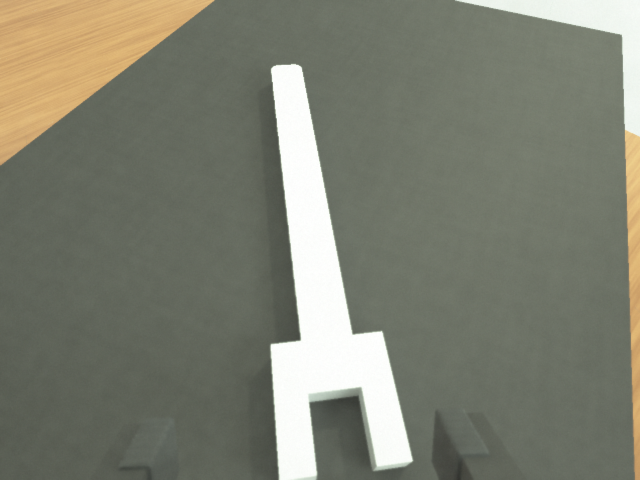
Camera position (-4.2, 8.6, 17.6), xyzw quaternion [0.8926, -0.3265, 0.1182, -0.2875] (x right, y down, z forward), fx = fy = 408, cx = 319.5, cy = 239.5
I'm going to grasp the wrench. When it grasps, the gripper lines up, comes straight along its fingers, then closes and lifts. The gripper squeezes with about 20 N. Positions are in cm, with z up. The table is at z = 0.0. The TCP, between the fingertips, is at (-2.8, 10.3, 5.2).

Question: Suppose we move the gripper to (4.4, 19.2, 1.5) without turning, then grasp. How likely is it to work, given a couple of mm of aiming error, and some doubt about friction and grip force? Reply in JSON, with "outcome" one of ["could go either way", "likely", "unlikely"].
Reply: {"outcome": "likely"}

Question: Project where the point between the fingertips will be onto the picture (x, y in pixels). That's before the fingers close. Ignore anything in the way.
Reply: (305, 212)

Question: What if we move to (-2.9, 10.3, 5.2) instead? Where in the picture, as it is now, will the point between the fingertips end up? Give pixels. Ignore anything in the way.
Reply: (305, 441)

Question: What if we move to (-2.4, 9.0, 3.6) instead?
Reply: (345, 476)

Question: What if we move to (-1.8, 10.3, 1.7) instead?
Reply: (329, 438)

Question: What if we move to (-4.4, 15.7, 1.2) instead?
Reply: (190, 375)

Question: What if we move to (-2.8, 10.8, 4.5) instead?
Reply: (297, 432)

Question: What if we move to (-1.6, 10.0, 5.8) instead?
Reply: (350, 413)

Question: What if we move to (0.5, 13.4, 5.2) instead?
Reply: (324, 297)

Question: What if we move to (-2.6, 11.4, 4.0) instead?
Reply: (291, 415)
